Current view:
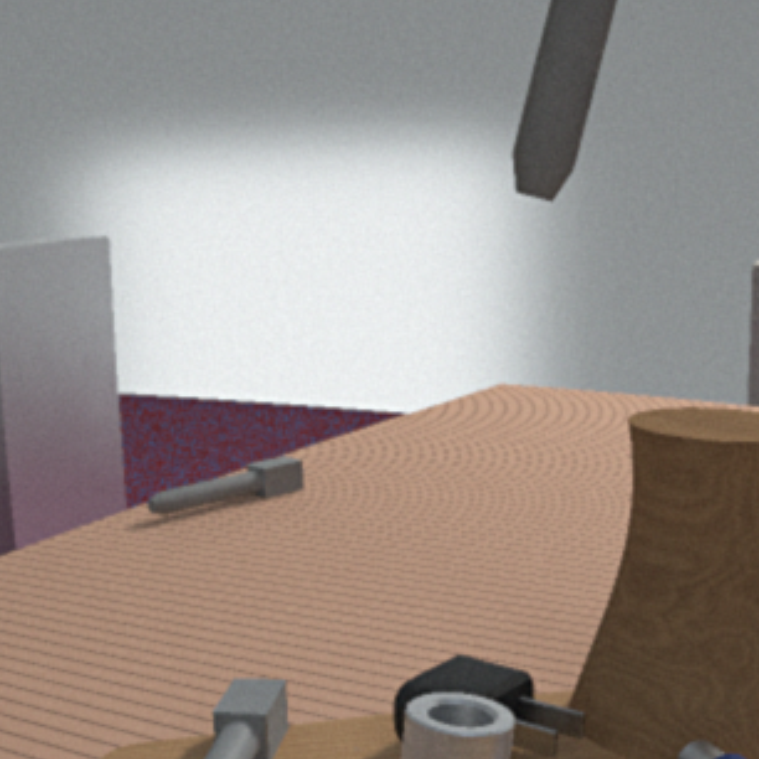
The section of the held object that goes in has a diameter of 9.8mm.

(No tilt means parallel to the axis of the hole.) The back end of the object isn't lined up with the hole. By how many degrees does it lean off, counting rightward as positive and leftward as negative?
+8.0°
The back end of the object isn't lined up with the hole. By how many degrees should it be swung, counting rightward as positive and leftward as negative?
-8.0°
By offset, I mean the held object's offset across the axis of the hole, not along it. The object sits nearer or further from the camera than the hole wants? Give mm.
Further, 10 mm.
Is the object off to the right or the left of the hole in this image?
The right
